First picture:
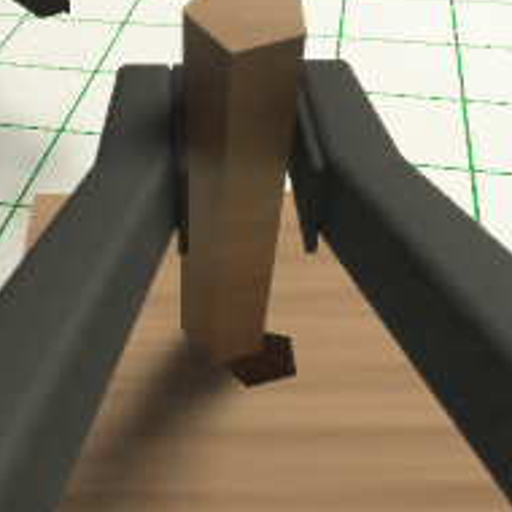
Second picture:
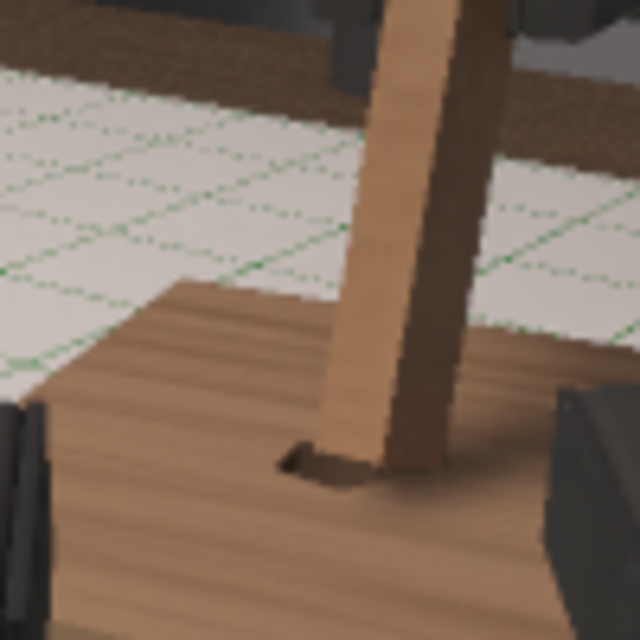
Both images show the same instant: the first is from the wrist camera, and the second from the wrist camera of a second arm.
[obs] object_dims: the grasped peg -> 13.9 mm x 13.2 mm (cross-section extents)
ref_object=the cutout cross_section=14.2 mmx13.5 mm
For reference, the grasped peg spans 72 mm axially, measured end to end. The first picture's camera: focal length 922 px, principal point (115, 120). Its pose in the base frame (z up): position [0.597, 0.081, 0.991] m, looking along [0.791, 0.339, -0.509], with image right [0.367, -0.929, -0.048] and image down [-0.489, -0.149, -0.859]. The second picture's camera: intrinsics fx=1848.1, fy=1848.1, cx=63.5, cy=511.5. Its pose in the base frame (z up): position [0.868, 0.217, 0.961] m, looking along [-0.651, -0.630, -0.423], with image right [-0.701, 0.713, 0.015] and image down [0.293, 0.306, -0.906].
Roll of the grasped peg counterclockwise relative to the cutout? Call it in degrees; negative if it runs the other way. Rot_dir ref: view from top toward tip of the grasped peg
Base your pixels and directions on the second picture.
0
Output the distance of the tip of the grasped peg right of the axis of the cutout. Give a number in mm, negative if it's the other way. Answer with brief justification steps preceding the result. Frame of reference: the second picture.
Tip at (375, 457), cutout at (336, 464)
Gap along the axis ≈ 3.2 mm
Pushed straight in, it lands at (373, 484)
Its miss has a component of 38.6 px right
Scale that way ≈ 9.02 px/mm
Offset = 38.6 / 9.02 = 4.3 mm
Final answer: 4.3
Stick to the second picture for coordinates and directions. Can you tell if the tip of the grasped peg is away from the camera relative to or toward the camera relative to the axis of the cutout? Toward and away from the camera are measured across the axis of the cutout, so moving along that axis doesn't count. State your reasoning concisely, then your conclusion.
The second picture: tip at (375, 457), cutout at (336, 464)
The first picture: tip at (223, 327), cutout at (257, 355)
Let g be the gap along the axis, d the offset away from the second picture's camera, and s the offset to the right in the second picture
s ≈ 4.3 mm
In the second picture it looks 1.1 mm out along the axis: 0.92 g + 0.39 d = 1.1
In the first picture it looks 4.2 mm out along the axis: 0.71 g - 0.65 d - 0.26 s = 4.2
Solving: g = 3.2 mm, d = -4.7 mm
Final answer: Toward
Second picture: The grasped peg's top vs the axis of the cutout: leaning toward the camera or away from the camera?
Away
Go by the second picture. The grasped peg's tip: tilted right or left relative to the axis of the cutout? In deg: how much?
Left, 4°
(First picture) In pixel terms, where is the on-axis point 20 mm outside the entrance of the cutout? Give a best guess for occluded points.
(261, 262)
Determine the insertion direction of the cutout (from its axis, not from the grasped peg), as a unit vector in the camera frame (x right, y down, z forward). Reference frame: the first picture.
[0.05, 0.86, 0.51]
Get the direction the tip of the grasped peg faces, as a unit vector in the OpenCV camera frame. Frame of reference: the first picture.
[0.05, 0.66, 0.75]
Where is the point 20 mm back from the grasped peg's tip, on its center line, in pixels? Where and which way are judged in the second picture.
(406, 276)
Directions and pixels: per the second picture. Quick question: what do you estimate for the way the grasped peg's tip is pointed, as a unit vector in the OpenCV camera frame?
[-0.14, 0.98, 0.14]
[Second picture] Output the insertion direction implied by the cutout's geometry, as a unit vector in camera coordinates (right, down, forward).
[-0.01, 0.91, 0.42]
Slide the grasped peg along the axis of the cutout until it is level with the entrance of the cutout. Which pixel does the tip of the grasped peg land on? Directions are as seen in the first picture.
(223, 341)
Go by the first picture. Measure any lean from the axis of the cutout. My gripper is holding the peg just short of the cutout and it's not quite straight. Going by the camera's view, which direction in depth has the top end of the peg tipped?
Toward the camera
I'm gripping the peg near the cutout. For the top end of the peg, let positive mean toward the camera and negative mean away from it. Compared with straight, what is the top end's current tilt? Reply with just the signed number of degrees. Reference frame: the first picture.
18
